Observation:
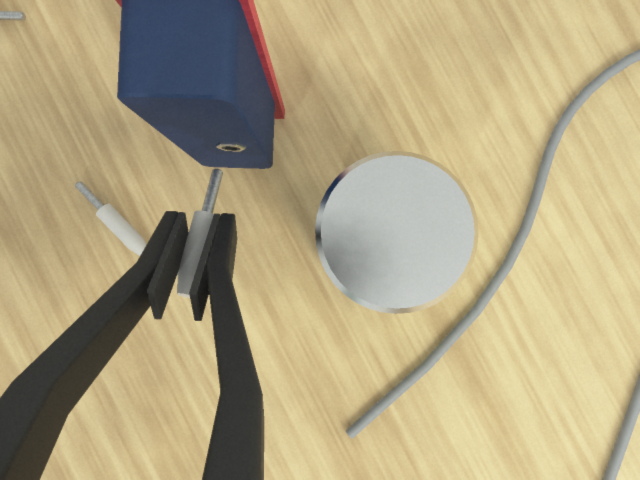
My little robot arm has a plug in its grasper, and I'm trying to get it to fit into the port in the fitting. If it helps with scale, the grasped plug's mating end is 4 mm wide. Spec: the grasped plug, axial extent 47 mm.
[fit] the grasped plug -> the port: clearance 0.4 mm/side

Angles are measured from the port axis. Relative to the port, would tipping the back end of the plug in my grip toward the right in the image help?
Yes

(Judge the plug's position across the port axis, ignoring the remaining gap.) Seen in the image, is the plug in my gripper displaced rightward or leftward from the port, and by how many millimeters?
Leftward, 4.3 mm

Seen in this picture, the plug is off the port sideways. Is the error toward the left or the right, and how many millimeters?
Toward the left, 4.3 mm

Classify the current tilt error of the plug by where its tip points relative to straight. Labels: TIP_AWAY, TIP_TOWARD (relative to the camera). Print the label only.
TIP_AWAY

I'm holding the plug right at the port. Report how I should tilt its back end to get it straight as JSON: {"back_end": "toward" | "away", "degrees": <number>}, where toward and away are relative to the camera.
{"back_end": "away", "degrees": 16}
